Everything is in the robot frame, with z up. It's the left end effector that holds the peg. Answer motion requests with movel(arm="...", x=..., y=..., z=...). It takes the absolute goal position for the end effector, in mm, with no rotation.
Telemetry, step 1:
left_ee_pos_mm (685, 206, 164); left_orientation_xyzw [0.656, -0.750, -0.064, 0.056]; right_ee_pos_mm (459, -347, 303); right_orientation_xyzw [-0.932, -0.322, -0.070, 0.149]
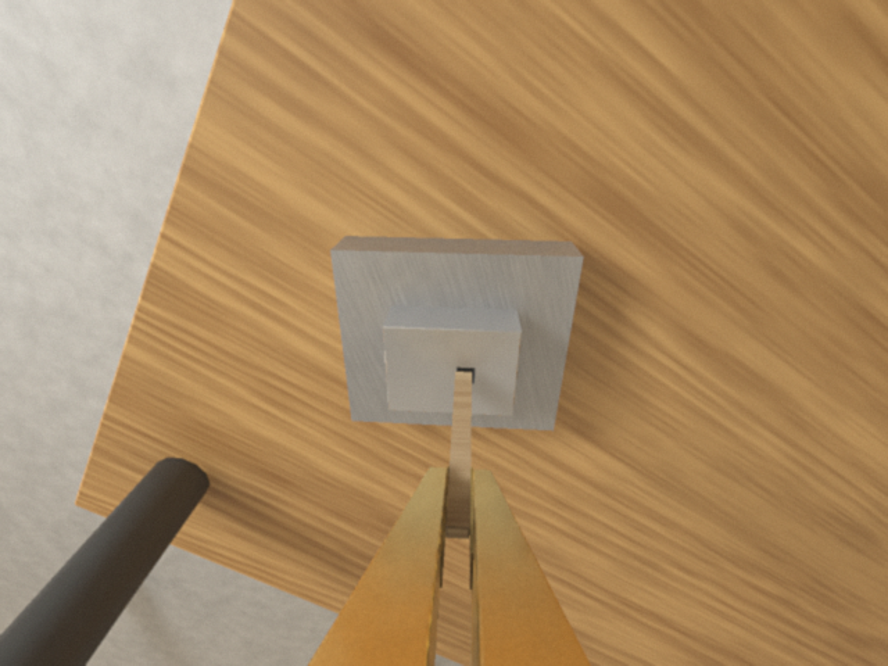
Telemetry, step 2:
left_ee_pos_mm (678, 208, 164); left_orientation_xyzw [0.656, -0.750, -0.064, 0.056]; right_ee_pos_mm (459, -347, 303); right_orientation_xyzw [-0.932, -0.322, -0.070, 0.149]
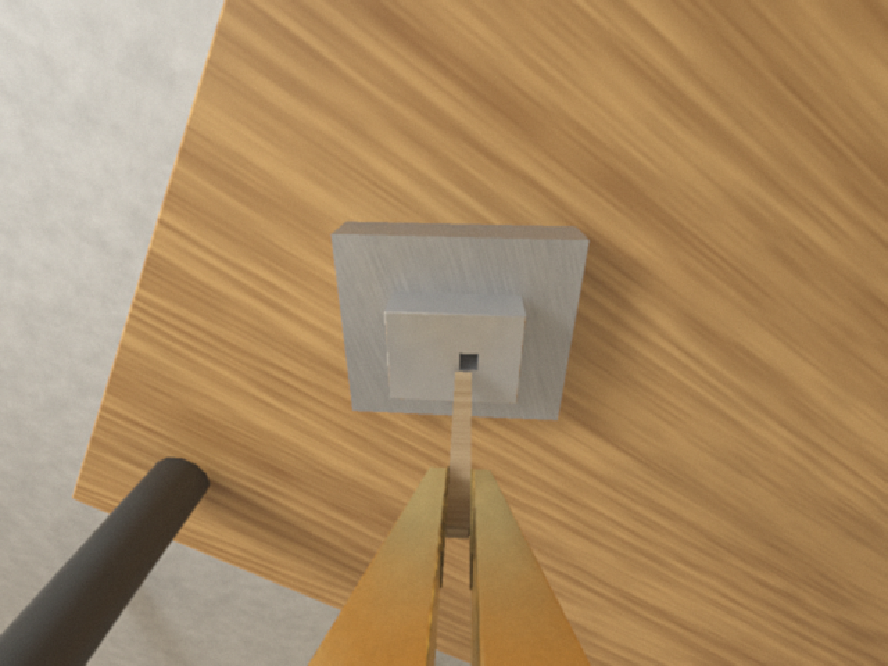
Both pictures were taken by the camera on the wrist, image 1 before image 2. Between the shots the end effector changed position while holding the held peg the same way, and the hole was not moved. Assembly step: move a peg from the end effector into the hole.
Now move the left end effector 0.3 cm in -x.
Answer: movel(arm="left", x=675, y=208, z=164)
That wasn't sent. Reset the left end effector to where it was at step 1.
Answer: movel(arm="left", x=685, y=206, z=164)
